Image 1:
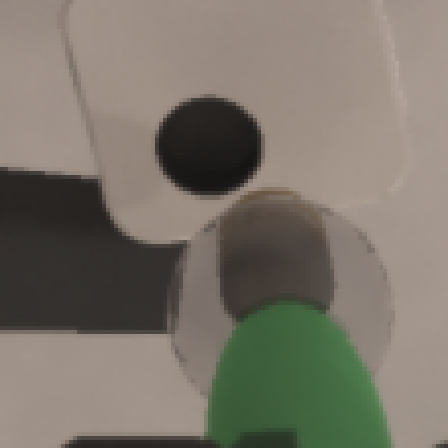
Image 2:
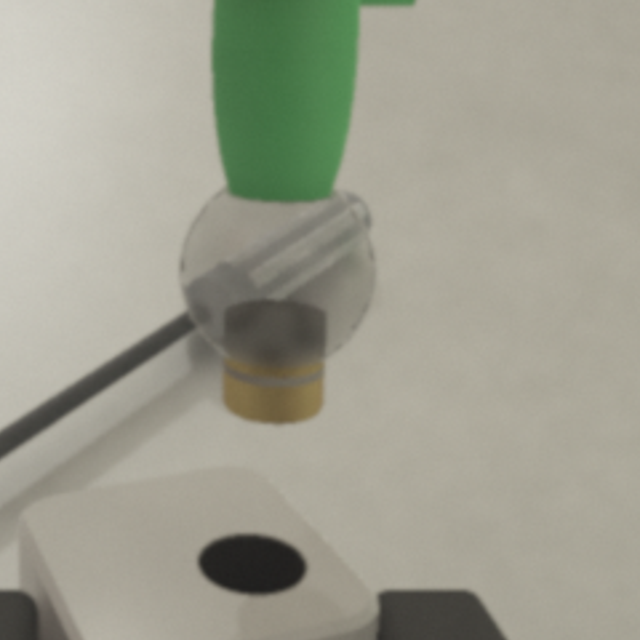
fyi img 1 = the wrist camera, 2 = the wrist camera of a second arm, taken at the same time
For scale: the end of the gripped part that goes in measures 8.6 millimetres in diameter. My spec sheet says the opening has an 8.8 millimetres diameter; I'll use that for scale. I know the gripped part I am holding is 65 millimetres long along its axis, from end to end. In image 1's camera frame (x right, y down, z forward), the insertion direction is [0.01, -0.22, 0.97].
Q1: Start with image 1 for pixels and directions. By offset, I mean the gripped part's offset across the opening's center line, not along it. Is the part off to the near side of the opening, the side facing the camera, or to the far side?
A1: far
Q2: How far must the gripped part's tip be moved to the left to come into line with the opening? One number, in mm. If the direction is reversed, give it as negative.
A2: 5
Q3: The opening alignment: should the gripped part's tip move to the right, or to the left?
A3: left
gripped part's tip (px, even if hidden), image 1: x=271, y=236
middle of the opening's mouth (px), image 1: x=209, y=147
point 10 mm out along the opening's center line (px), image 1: x=204, y=197
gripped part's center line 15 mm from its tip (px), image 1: x=283, y=331
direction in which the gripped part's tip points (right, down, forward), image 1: [-0.04, -0.23, 0.97]
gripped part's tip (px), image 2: x=272, y=405
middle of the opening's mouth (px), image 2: x=252, y=563
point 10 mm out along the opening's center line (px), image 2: x=256, y=455
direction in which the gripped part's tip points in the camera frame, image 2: [-0.01, 0.97, 0.22]
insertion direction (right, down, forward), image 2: [-0.02, 0.96, 0.28]
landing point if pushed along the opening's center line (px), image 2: x=267, y=527
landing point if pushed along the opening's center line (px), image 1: x=271, y=175
